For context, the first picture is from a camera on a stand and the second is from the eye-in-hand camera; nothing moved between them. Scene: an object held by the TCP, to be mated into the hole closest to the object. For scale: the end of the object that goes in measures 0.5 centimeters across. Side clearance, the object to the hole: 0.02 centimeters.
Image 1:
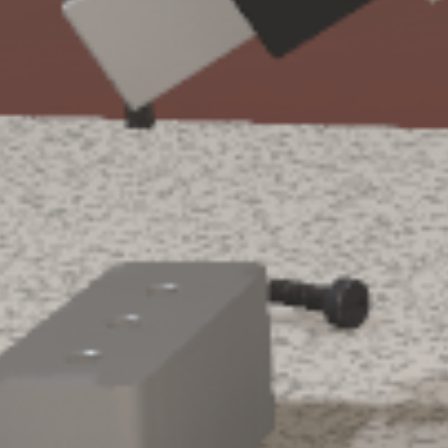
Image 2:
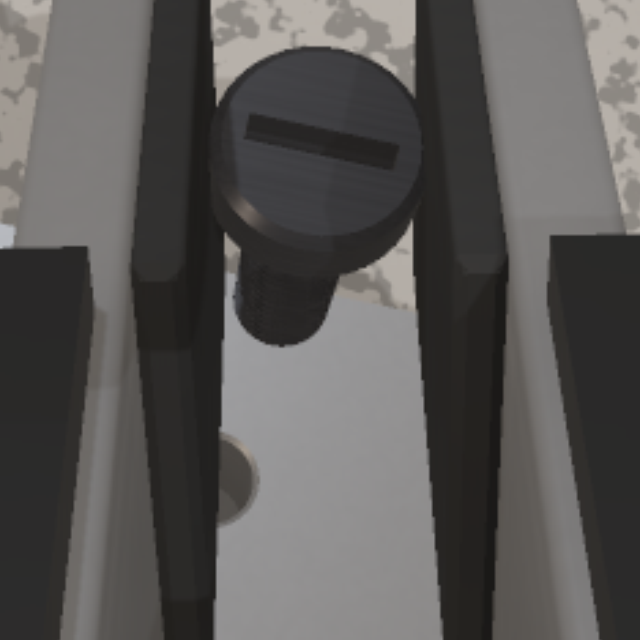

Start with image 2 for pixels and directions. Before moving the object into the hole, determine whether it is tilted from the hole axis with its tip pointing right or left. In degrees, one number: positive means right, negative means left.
0

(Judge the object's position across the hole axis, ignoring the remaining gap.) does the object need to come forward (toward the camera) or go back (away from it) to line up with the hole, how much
forward, 2.6 mm

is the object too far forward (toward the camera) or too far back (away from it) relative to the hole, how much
too far back, 2.6 mm
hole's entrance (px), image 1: (162, 290)
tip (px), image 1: (140, 126)
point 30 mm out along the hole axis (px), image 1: (150, 109)
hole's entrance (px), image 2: (209, 478)
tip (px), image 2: (280, 302)
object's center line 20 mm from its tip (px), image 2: (321, 145)
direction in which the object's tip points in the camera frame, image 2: [-0.08, 0.40, 0.91]
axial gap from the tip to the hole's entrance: 26.9 mm
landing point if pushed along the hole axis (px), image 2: (244, 445)
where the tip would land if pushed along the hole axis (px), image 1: (150, 287)
